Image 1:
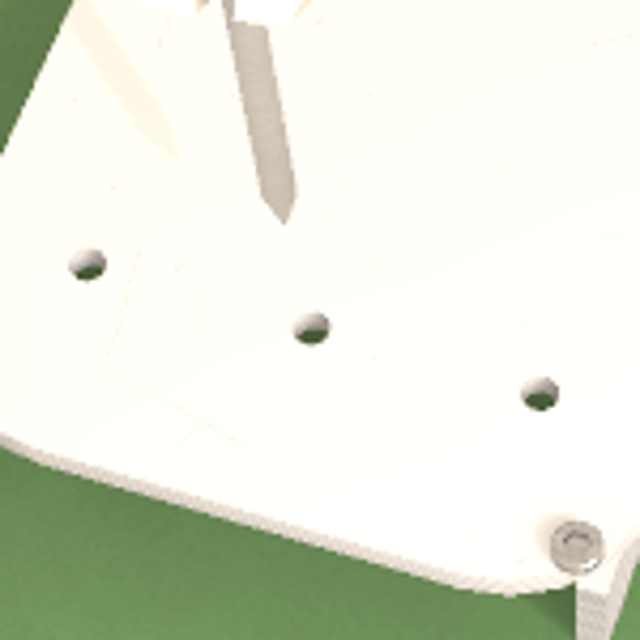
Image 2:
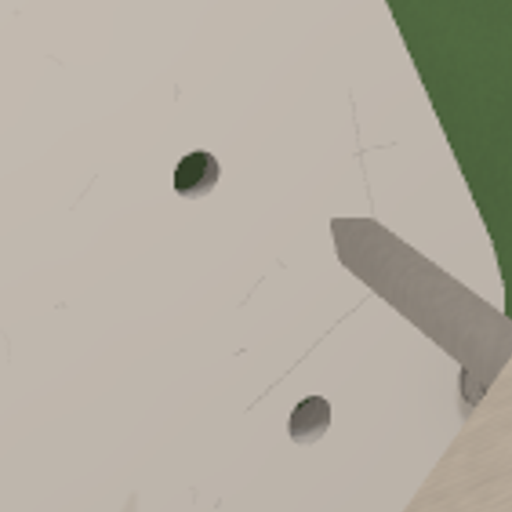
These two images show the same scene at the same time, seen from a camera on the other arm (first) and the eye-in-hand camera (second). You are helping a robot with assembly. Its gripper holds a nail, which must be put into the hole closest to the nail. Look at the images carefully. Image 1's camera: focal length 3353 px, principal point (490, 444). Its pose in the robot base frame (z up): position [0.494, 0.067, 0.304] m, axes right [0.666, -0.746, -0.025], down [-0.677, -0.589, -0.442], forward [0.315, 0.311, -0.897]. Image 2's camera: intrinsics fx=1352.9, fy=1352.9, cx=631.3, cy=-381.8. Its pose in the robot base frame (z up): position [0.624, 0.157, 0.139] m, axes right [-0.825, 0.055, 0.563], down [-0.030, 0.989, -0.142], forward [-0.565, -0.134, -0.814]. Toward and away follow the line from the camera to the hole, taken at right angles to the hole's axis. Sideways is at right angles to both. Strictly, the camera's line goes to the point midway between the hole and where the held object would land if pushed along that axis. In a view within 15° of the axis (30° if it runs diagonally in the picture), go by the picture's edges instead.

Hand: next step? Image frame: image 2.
Tilt the nail's tail end 3° up in the image, pivoting on its leading end. Shift the nail 2.0 mm down in the image and 0.9 mm toward the camera. Then guide it straight in.
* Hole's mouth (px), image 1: (311, 328)
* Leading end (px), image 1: (284, 222)
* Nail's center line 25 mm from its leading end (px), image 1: (252, 55)
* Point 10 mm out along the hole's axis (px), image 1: (303, 277)
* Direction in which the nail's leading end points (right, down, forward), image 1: [0.05, 0.49, 0.87]
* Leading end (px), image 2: (333, 222)
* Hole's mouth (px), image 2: (196, 174)
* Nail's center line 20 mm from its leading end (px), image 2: (466, 326)
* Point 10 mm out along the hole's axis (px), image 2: (237, 200)
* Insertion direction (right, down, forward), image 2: [-0.56, 0.14, 0.81]
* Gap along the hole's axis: 23.9 mm
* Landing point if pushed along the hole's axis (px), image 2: (220, 156)
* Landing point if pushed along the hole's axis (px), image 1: (305, 347)
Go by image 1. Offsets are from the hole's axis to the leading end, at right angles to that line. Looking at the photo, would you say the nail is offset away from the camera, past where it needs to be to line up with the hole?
No
